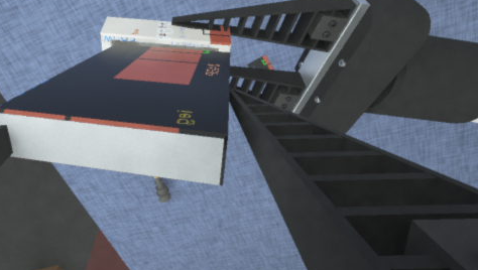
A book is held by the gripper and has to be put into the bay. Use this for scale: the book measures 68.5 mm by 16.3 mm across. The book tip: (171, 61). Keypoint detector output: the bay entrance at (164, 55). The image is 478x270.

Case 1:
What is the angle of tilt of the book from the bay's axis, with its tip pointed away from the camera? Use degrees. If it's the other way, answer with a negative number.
23
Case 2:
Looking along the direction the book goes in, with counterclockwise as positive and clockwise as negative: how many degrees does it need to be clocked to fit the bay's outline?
-4°
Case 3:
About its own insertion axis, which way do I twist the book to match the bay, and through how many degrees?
Clockwise, through 4 degrees.
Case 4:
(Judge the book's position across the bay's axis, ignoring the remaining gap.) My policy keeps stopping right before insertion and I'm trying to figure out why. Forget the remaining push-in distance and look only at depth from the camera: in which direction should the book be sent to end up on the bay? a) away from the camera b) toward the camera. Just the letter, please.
a
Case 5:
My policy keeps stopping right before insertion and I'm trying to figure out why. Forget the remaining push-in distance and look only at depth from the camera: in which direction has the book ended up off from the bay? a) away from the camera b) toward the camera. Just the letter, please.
b
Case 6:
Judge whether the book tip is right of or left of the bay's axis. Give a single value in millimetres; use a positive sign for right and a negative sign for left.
4.4
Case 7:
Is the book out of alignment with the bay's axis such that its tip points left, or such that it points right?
right
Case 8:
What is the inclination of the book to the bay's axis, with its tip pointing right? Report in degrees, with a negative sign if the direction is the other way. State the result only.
10
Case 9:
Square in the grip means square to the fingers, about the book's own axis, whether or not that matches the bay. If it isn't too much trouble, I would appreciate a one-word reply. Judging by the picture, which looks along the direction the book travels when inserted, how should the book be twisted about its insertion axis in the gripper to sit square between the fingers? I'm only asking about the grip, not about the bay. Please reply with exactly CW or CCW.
CCW
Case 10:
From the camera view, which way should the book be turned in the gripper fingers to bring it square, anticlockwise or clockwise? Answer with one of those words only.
anticlockwise
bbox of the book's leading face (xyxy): [116, 45, 229, 77]
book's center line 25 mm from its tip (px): (162, 72)
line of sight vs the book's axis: 17°
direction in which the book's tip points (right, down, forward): [0.18, -0.33, 0.93]
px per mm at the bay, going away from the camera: 1.2
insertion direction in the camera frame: [0.06, -0.68, 0.73]
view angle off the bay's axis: 37°
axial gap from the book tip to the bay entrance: 16.8 mm
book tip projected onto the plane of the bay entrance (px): (172, 44)
